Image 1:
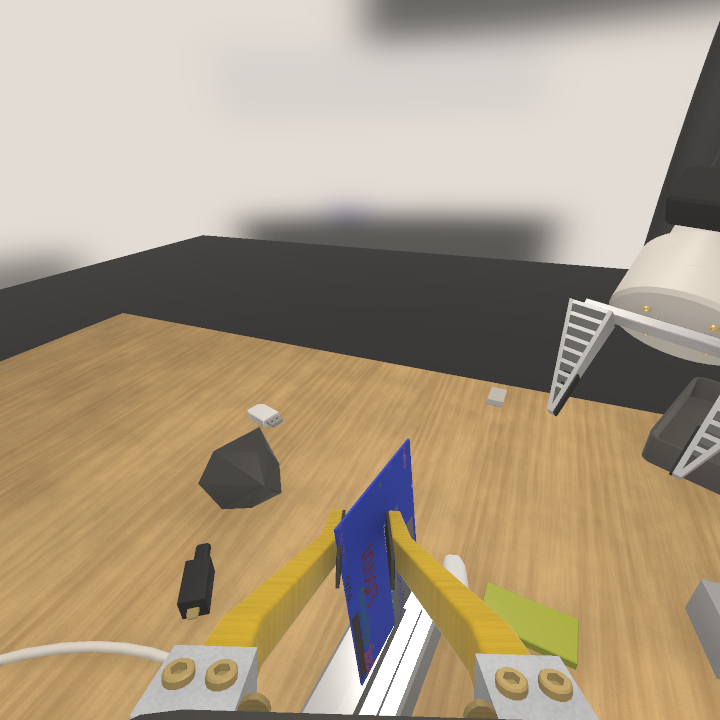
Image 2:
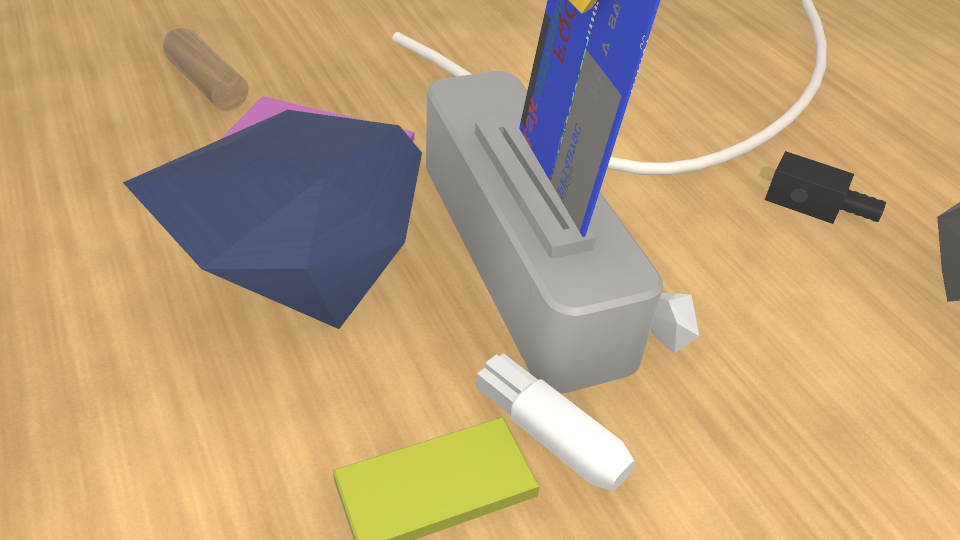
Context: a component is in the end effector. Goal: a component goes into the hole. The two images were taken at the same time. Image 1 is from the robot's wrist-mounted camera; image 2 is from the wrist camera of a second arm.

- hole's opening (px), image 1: (378, 664)
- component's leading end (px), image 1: (392, 626)
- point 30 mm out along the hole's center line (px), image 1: (378, 624)
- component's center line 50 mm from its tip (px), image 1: (384, 547)
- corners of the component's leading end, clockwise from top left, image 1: (415, 580), (417, 581), (364, 682), (362, 681)
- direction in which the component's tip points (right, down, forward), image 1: [0.10, 0.91, 0.40]
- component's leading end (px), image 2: (549, 179)
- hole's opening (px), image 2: (531, 174)
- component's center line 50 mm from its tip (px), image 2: (589, 28)
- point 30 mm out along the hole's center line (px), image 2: (541, 93)
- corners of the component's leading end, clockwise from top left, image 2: (520, 131), (522, 131), (583, 233), (580, 234)
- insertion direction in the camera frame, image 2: [-0.06, 0.72, 0.69]
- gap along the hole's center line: 8 mm
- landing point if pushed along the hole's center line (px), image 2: (546, 199)
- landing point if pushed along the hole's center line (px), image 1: (392, 636)

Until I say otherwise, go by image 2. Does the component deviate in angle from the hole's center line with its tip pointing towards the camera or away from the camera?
towards

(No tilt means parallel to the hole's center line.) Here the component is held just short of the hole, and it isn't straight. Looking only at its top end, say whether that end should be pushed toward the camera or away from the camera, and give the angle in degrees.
Toward the camera, 2°

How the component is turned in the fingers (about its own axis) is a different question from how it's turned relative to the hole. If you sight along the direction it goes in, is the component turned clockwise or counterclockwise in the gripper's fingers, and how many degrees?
Clockwise, 31 degrees

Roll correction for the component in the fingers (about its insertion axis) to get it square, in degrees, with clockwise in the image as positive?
-31°

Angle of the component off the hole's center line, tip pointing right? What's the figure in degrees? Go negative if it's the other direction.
-6

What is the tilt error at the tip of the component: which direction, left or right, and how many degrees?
Left, 6°

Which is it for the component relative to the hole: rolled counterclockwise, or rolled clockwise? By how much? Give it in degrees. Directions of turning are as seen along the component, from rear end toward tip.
clockwise, 2°

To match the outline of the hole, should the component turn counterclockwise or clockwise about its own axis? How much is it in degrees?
counterclockwise, 2°

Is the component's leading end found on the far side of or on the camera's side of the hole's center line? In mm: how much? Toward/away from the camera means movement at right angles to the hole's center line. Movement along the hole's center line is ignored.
camera's side, 12 mm

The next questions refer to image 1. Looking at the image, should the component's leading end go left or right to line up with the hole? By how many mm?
left, 6 mm

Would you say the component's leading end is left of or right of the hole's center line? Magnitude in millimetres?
right, 6 mm
